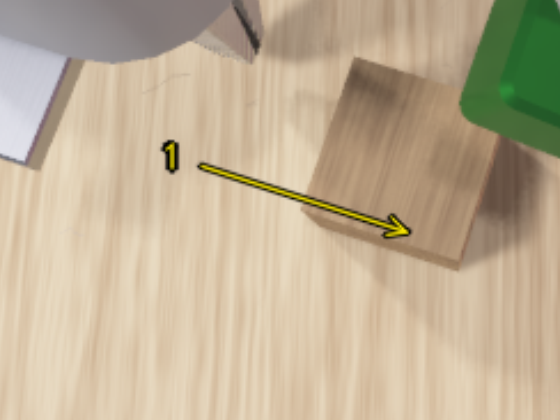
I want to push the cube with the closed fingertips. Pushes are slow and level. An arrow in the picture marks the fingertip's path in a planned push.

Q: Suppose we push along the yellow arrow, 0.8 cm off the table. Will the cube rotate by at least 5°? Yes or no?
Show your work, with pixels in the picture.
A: The push goes from (201, 166) to (406, 231).
In the picture, it goes mostly right.
The center of mass is at (408, 168). Projected to the push's height, it's at (410, 174).
The push's line passes below the center of mass.
Pushing right, below the center of mass, turns it counterclockwise.
Answer: Yes
